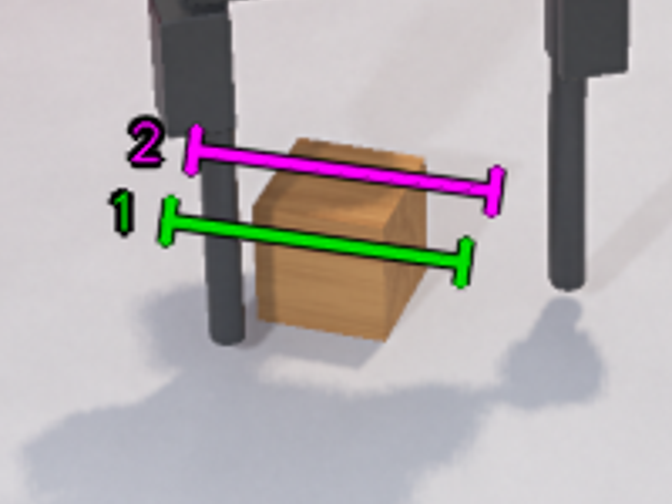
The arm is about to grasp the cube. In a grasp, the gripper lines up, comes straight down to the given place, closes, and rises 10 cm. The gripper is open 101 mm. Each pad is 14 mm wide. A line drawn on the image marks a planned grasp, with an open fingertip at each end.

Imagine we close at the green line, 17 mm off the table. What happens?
It's held firmly, and lifts cleanly.
